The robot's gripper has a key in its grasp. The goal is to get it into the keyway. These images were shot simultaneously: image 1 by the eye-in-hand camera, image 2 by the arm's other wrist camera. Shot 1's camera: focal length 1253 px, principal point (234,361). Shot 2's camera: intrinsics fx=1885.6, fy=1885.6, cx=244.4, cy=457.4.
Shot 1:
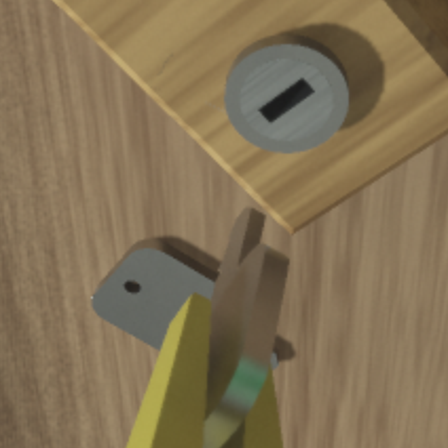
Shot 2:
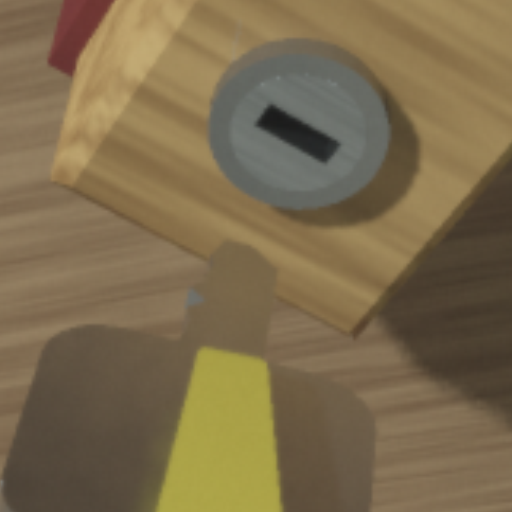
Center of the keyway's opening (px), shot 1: (286,100)
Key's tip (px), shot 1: (247,217)
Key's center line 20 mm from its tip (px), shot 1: (224,312)
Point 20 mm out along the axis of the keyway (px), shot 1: (282,176)
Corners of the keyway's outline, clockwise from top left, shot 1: (257,109), (302,77), (315,91), (270,123)
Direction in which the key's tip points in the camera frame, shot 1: [0.15, -0.68, 0.72]
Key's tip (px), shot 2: (236,252)
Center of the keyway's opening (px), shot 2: (298,134)
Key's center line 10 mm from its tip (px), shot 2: (224,312)
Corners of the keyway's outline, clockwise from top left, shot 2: (270,102), (342,143), (325,164), (254,124)
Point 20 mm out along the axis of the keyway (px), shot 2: (289,250)
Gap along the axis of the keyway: 24.9 mm
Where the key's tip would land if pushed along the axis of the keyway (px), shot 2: (251,105)
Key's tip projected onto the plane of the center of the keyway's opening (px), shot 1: (256,120)
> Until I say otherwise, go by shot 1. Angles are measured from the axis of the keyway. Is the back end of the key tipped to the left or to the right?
left
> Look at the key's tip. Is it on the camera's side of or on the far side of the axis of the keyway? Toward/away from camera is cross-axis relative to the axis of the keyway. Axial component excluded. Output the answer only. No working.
Far side
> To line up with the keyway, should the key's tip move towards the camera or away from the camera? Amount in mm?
3.8 mm towards
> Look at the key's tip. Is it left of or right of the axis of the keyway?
Left
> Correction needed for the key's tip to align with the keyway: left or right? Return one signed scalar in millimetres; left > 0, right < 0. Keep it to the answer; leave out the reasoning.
-4.3
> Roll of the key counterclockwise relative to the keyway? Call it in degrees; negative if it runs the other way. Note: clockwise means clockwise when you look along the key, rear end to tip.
19
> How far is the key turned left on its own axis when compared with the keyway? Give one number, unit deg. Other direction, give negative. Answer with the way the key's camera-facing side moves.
19
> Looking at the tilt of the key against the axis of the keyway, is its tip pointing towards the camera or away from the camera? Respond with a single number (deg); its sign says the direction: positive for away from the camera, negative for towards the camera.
-1
